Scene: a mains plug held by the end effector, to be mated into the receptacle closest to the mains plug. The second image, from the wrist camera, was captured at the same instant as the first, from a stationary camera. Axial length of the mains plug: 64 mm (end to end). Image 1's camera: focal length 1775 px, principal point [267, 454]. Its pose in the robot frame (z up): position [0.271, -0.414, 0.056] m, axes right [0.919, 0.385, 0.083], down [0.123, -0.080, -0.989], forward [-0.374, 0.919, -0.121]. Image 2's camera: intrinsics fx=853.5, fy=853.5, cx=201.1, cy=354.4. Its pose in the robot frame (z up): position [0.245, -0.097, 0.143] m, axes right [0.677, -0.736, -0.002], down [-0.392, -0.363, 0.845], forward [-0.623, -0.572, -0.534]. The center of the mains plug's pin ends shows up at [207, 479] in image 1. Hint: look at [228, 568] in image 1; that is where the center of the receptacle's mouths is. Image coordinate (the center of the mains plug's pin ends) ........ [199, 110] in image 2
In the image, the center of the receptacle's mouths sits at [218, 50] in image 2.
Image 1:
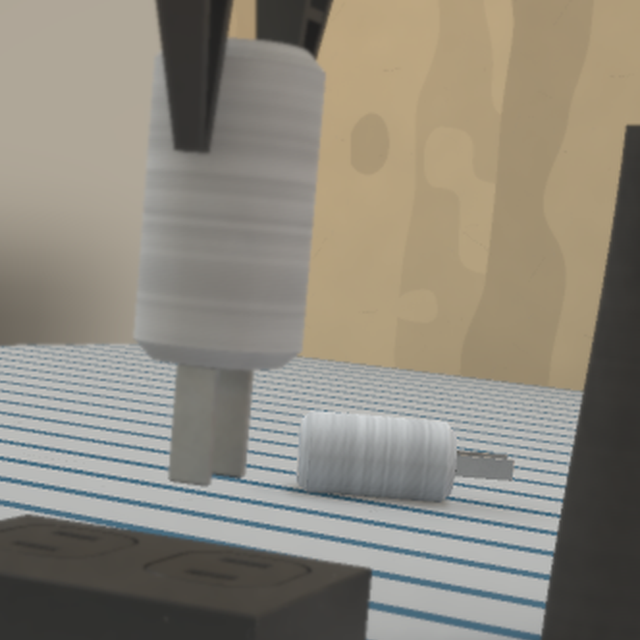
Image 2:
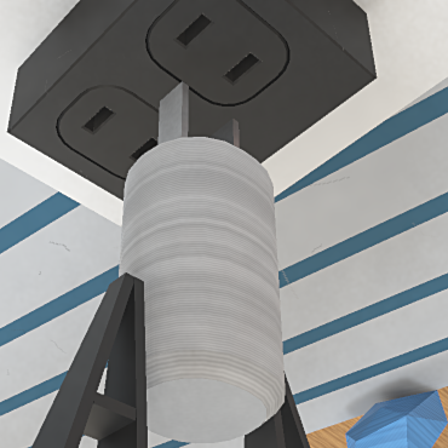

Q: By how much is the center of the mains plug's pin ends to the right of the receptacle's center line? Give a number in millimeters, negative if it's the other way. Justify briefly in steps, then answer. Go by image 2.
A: Leading end at [199, 110], receptacle at [218, 50]
Gap along the axis ≈ 12.8 mm
Pushed straight in, it lands at [199, 65]
Its miss has a component of 18.5 px to the left
Scale that way ≈ 5.17 px/mm
Offset = 18.5 / 5.17 = 3.6 mm
So: -3.6
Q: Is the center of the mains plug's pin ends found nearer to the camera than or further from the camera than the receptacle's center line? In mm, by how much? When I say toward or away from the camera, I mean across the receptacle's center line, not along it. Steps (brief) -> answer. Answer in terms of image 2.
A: Image 2: leading end at [199, 110], receptacle at [218, 50]
Image 1: leading end at [207, 479], receptacle at [228, 568]
Let g be the gap along the axis, d the offset away from image 2's camera, and s the offset to the right in image 2
s ≈ -3.6 mm
In image 2 it looks 10.5 mm out along the axis: 0.62 g + 0.79 d + 0.01 s = 10.5
In image 1 it looks 13.0 mm out along the axis: 0.98 g - 0.06 d - 0.17 s = 13.0
Solving: g = 12.8 mm, d = 3.3 mm
So: Further, 3.3 mm
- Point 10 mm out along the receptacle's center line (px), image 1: [234, 502]
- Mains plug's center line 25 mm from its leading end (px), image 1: [220, 313]
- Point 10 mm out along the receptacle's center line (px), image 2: [218, 86]
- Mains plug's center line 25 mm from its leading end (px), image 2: [199, 211]
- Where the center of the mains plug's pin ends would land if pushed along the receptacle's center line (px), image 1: [200, 563]
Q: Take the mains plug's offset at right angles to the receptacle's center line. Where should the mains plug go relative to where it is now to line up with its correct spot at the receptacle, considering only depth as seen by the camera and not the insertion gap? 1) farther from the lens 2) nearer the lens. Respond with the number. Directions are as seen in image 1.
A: 2
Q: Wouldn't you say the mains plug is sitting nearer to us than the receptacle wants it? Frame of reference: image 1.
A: No
